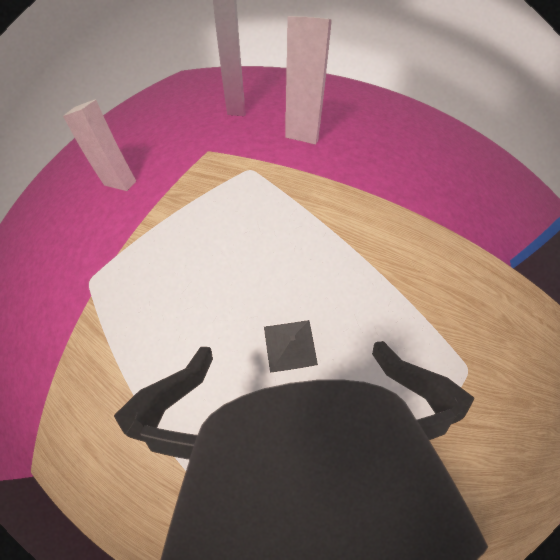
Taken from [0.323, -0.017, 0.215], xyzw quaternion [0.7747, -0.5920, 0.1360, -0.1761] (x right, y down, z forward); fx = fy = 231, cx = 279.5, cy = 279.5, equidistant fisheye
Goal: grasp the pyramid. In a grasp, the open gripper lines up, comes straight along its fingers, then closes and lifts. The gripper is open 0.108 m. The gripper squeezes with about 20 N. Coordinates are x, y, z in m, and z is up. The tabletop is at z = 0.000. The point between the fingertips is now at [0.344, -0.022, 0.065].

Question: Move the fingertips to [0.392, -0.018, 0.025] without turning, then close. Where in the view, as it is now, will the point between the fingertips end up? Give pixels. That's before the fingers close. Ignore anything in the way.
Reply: [300, 306]

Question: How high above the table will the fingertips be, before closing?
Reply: 0.025 m

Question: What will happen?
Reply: The fingers miss it, and close on air.

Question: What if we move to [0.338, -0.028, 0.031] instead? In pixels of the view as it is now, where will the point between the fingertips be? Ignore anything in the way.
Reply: [297, 369]

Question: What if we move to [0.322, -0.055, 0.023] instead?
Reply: [323, 395]

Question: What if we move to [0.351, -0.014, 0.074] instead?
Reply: [285, 338]

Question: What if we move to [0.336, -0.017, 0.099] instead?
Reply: [285, 358]
